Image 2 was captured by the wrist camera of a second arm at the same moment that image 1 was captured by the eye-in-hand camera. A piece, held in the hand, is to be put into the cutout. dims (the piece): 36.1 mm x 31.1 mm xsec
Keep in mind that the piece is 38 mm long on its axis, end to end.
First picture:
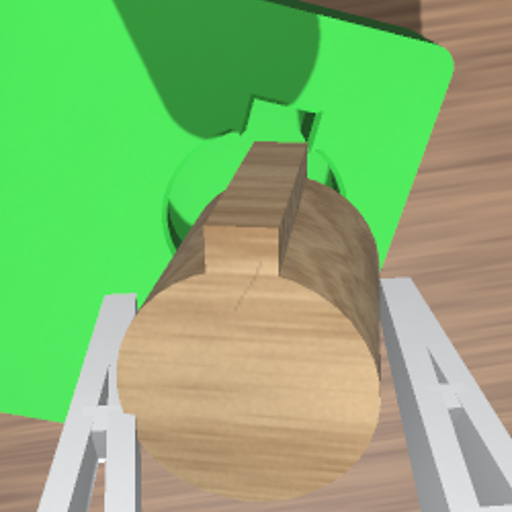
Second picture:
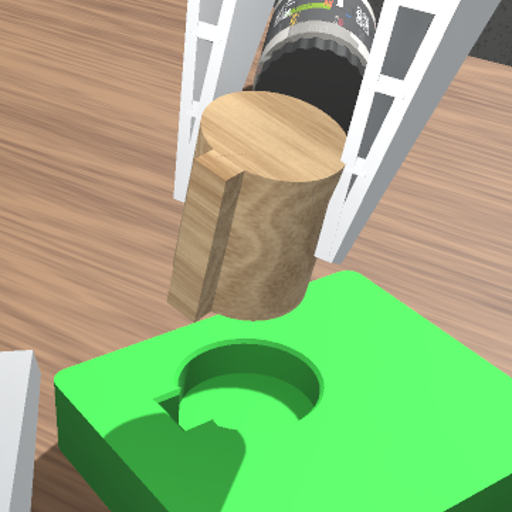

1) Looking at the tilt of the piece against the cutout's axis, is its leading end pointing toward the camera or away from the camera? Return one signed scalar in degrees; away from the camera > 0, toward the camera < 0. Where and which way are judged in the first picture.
5.4

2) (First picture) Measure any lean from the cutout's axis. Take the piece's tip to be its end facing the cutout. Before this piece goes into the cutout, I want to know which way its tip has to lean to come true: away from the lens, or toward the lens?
Toward the lens

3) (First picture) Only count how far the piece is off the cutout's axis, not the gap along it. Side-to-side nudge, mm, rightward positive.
-2 mm

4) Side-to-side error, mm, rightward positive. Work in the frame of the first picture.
2 mm

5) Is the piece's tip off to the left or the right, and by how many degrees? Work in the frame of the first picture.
The right, 12.1°

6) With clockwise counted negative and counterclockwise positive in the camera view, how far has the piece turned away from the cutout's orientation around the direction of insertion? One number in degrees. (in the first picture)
+15.8°

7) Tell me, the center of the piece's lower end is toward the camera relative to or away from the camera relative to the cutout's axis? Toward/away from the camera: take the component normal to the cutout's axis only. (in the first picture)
Toward
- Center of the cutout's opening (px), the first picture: x=254, y=216
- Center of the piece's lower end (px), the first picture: x=280, y=267
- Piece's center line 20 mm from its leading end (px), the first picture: x=264, y=323
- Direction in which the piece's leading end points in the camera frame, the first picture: [0.19, -0.38, 0.91]
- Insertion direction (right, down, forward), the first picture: [-0.04, -0.42, 0.91]
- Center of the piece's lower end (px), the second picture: x=240, y=272
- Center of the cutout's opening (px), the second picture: x=249, y=381
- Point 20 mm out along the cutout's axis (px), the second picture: x=253, y=314
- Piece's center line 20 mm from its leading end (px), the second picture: x=258, y=203
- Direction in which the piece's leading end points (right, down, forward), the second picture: [-0.22, 0.71, 0.67]
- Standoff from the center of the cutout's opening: 33 mm
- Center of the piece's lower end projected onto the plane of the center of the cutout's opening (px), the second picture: x=235, y=386
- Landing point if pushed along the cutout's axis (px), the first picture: x=261, y=197
